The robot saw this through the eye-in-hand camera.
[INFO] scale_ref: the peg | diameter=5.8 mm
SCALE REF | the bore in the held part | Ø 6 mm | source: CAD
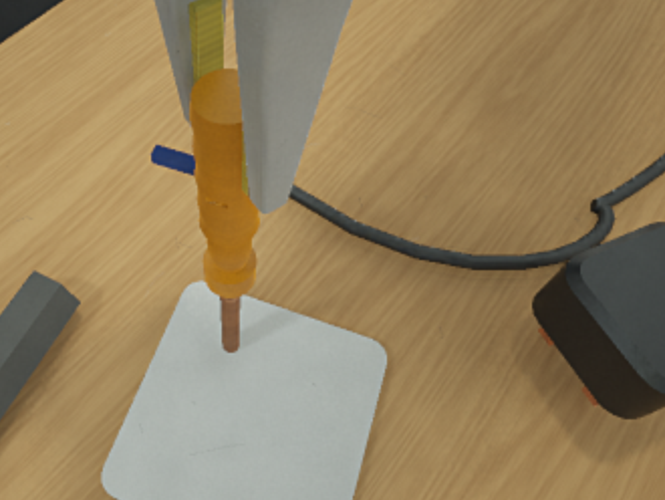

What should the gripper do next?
It's lined up and straight, so guide it straight on.
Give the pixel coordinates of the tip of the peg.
(230,291)
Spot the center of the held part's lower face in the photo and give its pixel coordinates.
(229,275)
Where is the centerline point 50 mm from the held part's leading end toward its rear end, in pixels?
(228,159)
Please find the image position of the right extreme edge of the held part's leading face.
(255,275)
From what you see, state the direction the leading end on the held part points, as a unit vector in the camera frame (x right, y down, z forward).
[0.03, 0.52, 0.85]
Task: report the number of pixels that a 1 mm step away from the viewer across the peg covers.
3.3
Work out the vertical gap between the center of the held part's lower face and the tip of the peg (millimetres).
10.3 mm
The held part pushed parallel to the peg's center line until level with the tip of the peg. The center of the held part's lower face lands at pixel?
(230,291)
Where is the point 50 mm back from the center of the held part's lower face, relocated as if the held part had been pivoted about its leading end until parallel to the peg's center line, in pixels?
(228,159)
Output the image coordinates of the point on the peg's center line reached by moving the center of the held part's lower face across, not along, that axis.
(229,275)
